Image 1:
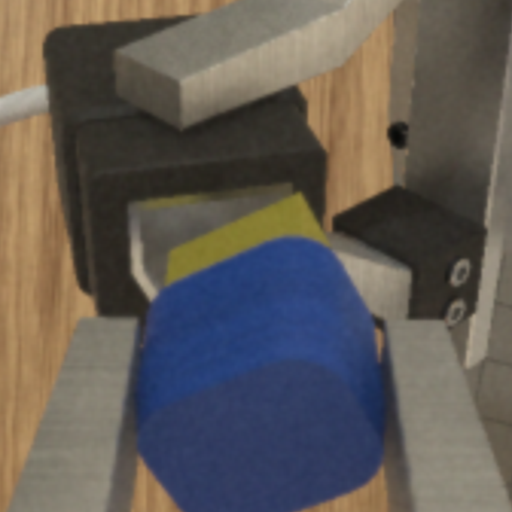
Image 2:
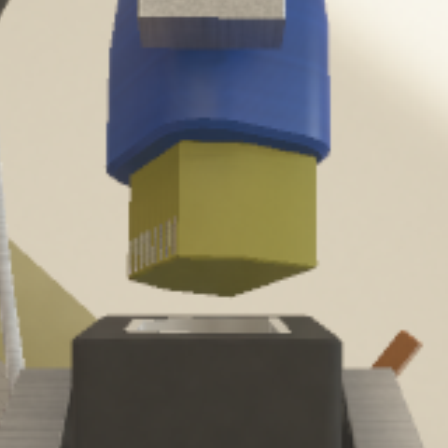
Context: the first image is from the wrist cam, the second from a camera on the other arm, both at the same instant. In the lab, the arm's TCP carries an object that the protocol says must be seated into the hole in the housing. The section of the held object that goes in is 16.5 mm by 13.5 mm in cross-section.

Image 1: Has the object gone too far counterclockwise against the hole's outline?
Yes

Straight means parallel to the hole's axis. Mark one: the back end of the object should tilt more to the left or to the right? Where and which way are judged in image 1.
right

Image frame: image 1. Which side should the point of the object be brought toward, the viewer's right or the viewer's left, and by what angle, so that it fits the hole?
The viewer's left, 13.6°

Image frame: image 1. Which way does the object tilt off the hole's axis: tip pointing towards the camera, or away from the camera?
away

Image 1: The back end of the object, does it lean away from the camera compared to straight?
No

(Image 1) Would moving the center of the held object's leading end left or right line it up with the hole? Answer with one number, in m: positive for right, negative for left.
-0.0046

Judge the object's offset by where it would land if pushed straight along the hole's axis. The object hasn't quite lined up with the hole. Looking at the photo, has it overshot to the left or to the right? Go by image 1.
It has overshot to the right.

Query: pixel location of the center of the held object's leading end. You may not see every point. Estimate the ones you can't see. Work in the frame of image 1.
(261, 265)

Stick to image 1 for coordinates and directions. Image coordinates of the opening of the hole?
(212, 251)

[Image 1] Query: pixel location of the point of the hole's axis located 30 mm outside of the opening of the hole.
(279, 417)

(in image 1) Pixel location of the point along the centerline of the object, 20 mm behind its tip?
(260, 375)

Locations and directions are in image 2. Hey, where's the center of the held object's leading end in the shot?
(213, 277)

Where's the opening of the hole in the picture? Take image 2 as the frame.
(206, 325)

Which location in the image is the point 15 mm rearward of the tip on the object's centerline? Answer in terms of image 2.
(214, 133)

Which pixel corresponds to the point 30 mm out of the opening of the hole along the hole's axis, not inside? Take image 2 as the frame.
(206, 31)

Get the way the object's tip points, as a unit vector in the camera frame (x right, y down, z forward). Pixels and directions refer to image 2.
[-0.01, 0.98, -0.19]

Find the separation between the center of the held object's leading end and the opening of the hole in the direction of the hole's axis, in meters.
0.0052

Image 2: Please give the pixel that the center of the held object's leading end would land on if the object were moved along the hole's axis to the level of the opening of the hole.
(213, 329)

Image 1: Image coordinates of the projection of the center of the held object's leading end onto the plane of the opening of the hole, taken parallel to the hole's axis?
(250, 241)
